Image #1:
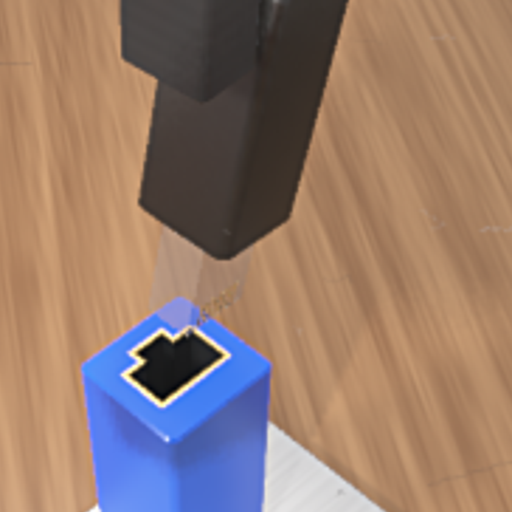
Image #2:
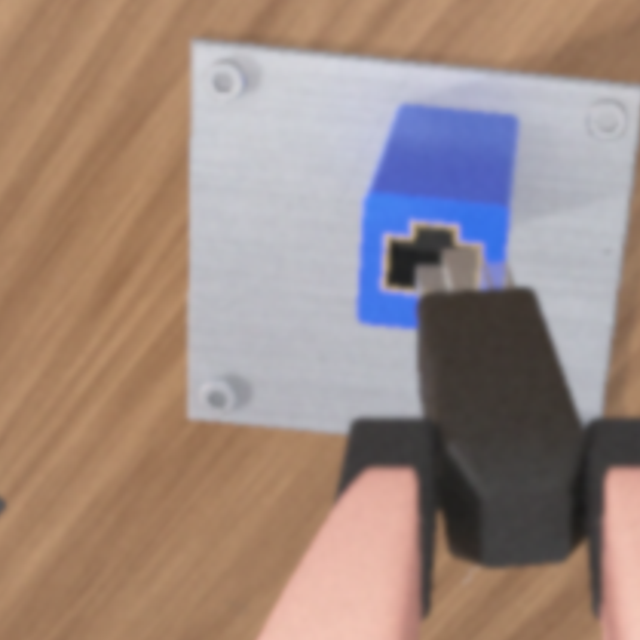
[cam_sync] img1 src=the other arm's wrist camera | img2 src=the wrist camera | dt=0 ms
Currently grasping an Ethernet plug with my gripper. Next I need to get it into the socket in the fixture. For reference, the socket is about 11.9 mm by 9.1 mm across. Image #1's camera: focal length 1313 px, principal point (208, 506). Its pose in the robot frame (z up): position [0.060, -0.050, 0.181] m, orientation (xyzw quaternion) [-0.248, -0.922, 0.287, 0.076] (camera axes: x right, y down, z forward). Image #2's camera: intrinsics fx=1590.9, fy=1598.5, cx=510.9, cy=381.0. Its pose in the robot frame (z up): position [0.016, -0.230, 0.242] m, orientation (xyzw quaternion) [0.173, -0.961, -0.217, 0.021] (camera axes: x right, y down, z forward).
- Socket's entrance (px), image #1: (176, 365)
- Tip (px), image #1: (194, 304)
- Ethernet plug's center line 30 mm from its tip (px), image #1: (236, 107)
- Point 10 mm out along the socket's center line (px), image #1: (174, 314)
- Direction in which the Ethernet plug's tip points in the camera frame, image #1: [-0.17, 0.63, 0.76]
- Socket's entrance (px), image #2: (431, 267)
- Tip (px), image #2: (462, 287)
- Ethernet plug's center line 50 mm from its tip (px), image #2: (519, 504)
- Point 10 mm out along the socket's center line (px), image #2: (425, 295)
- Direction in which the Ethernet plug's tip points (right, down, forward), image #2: [-0.14, -0.49, 0.86]
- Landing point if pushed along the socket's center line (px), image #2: (465, 264)
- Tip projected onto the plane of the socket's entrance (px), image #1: (195, 344)
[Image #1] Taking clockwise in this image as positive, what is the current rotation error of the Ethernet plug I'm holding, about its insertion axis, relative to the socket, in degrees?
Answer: -5°
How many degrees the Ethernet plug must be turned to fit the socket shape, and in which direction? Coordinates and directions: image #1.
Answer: 5° clockwise
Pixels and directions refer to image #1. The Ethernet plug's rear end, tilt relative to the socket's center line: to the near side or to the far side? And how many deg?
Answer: Far side, 5°
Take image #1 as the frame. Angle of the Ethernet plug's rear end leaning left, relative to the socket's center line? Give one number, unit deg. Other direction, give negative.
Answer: -10
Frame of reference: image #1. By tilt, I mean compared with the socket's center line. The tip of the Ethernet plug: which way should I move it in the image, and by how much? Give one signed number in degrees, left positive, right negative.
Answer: -10°
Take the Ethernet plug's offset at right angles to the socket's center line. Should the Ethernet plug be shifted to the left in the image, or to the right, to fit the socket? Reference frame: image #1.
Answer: It should be shifted to the left.
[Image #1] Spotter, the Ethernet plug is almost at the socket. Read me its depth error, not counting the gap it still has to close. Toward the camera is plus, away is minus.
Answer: -3.6 mm
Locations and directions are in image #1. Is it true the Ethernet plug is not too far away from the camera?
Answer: No
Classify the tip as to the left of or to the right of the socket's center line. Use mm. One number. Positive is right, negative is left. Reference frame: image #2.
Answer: 4.3
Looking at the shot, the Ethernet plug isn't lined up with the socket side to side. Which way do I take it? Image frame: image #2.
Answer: Left
